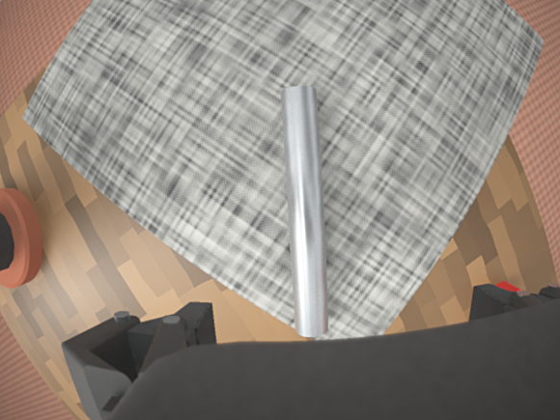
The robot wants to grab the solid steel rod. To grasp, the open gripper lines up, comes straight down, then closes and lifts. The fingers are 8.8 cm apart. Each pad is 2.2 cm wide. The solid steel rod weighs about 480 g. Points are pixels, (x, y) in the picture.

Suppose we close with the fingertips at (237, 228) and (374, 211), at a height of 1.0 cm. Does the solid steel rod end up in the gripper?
Yes.
